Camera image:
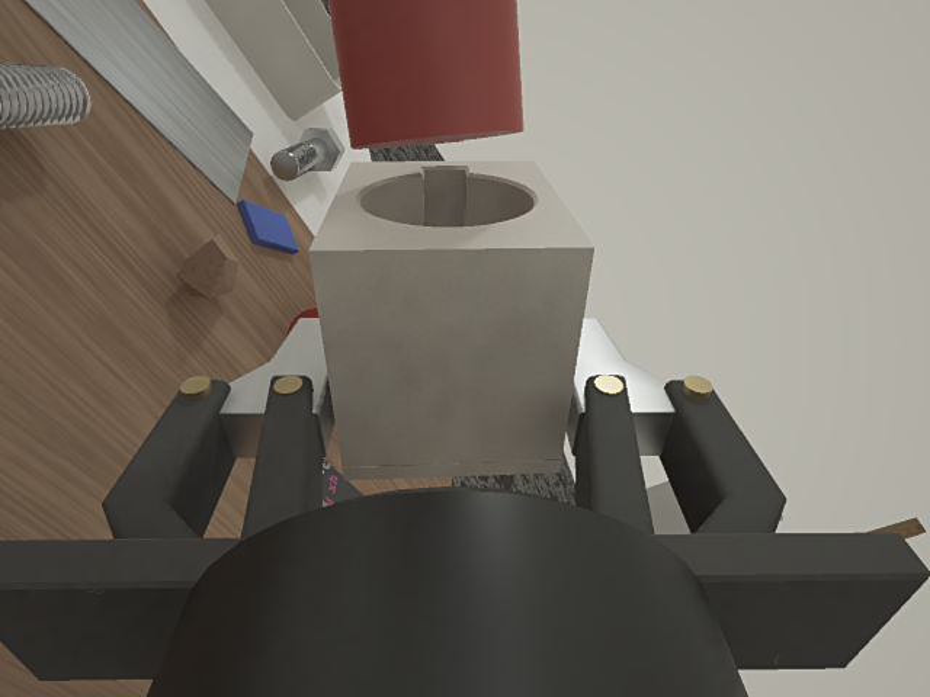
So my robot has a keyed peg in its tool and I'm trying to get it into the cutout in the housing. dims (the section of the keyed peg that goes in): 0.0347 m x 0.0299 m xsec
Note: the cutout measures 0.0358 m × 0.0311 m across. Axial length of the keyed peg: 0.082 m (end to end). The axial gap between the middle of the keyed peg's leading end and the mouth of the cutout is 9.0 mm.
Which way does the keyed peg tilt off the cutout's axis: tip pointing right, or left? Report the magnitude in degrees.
6° right
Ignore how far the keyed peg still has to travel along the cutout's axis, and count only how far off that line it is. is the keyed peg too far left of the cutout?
yes
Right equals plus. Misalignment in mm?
-1.7 mm
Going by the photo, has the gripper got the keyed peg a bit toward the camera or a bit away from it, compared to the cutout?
A bit away from the camera, 2.3 mm.
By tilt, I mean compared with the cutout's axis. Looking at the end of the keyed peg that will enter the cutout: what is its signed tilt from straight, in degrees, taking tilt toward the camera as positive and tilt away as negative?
14°
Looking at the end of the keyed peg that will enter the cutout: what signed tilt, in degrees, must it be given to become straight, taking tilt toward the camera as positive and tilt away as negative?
-14°
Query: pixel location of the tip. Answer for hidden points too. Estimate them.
(437,140)
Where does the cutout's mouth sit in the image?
(447,195)
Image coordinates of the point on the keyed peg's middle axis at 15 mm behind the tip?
(427,43)
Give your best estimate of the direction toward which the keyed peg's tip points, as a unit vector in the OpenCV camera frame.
[0.10, 0.94, 0.33]
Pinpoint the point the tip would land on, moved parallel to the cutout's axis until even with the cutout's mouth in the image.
(438,191)
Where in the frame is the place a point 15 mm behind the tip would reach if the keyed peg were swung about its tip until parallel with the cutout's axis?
(436,41)
